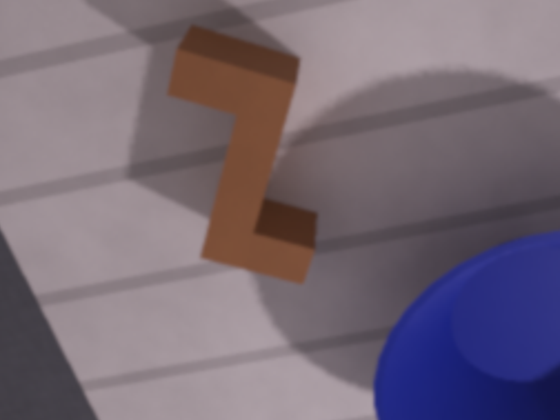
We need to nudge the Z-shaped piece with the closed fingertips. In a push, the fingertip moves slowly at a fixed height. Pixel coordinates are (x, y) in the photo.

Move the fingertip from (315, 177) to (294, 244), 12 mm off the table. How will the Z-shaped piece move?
It slides, and turns clockwise by about 15° (seen from above).
